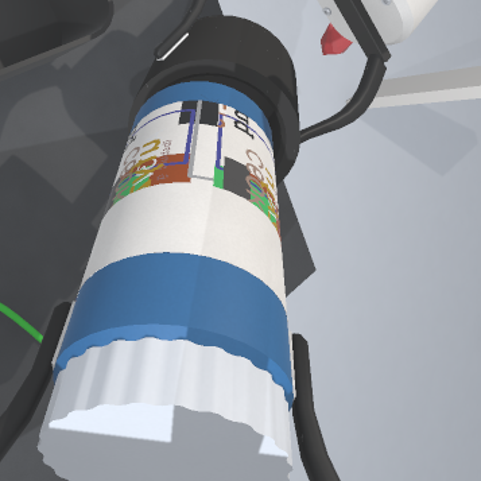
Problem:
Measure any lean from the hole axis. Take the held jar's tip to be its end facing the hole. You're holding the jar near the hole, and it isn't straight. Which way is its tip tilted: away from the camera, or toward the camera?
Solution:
toward

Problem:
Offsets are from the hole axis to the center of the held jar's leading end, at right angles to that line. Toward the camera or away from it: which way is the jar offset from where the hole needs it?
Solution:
Toward

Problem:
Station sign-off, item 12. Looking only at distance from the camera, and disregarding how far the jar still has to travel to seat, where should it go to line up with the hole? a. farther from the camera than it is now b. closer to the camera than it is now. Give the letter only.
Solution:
a

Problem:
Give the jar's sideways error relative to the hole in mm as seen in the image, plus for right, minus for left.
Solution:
-4.1 mm

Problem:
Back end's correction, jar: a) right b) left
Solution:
b
